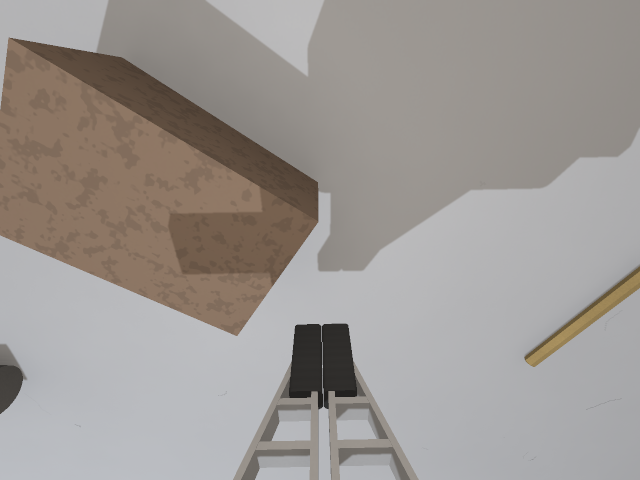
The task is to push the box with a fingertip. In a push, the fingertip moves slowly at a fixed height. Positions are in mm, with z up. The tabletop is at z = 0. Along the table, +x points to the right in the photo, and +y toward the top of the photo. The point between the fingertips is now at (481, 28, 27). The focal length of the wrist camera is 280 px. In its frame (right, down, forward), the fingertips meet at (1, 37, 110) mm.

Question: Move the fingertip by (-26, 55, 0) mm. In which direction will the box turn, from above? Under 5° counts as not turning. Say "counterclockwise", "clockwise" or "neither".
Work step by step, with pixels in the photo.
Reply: The push goes from (321, 332) to (234, 199).
In the photo, it goes mostly up.
The center of mass is at (181, 201). Projected to the push's height, it's at (170, 211).
The push's line passes right of the center of mass.
Pushing up, right of the center of mass, turns it counterclockwise.
Answer: counterclockwise

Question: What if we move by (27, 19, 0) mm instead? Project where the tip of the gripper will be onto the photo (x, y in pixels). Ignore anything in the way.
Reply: (396, 293)

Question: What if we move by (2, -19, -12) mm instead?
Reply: (326, 343)

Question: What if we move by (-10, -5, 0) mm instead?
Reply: (297, 342)

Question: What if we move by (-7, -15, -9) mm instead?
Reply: (304, 341)

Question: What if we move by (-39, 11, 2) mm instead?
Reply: (216, 315)

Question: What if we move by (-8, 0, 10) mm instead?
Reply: (300, 355)

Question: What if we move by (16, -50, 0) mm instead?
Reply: (354, 408)
